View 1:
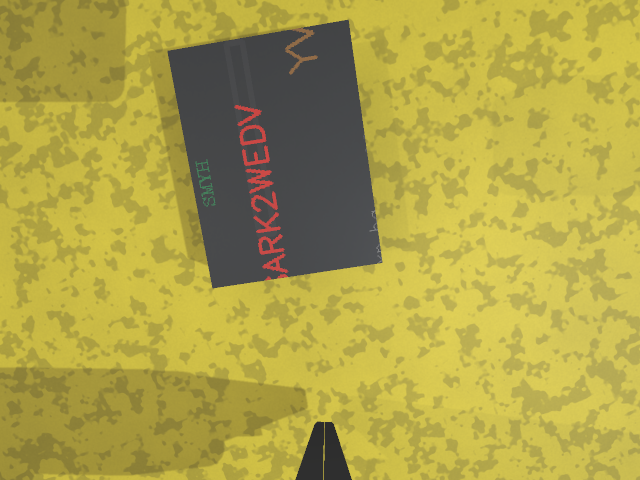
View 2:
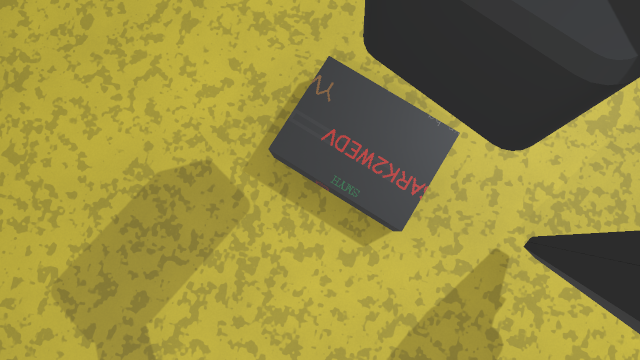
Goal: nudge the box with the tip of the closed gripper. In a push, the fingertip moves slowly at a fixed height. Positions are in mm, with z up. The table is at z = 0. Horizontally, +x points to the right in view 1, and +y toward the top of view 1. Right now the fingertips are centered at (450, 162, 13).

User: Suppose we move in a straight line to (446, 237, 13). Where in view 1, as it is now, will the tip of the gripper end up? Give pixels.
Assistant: (310, 198)

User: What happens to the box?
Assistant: It slides, and turns counterclockwise by about 5° (seen from above).

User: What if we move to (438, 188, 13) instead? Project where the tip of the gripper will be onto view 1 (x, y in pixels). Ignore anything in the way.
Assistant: (286, 354)

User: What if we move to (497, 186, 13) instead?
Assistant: (470, 360)
